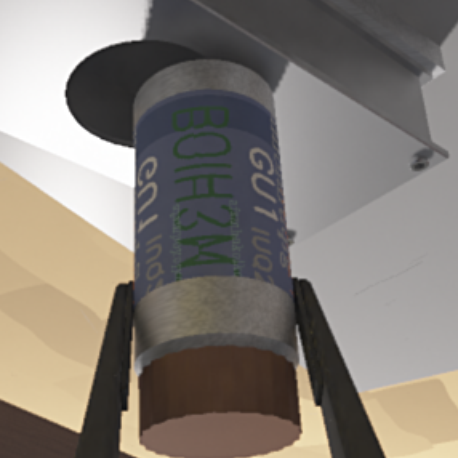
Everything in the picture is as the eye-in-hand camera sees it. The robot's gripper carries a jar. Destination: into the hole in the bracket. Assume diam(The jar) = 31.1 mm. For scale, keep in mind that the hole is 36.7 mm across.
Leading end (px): x=203, y=102
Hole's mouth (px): x=146, y=99
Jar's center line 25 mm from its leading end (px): x=208, y=196
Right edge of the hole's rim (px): x=228, y=98
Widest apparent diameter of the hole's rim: 164 px
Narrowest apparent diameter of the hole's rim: 110 px
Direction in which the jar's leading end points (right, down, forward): [-0.03, -0.90, 0.44]
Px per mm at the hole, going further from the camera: 3.0
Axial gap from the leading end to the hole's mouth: 1.4 mm
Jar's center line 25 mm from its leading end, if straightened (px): x=207, y=196
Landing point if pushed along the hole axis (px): x=203, y=97
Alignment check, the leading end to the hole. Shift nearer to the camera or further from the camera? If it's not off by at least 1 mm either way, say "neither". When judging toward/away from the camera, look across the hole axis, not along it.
neither
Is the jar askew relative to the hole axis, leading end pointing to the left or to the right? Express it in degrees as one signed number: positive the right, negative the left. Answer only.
0
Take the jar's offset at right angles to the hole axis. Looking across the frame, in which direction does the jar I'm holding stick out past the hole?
To the right.
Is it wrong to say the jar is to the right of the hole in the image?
No
